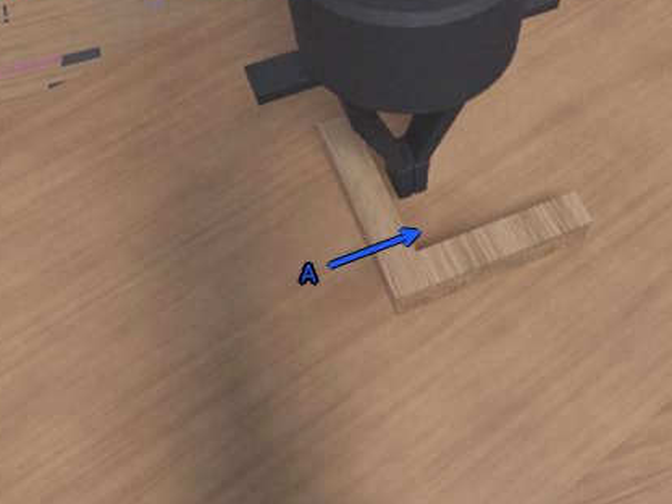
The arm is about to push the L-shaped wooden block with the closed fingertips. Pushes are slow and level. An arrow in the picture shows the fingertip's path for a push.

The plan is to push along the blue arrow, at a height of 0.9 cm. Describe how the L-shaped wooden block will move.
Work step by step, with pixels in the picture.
The push goes from (330, 265) to (416, 232).
In the picture, it goes mostly right.
The center of mass is at (429, 226).
The push's line passes through the center of mass.
Pushing right, through the center of mass, slides it with almost no turn.
Answer: It slides along with almost no turn.
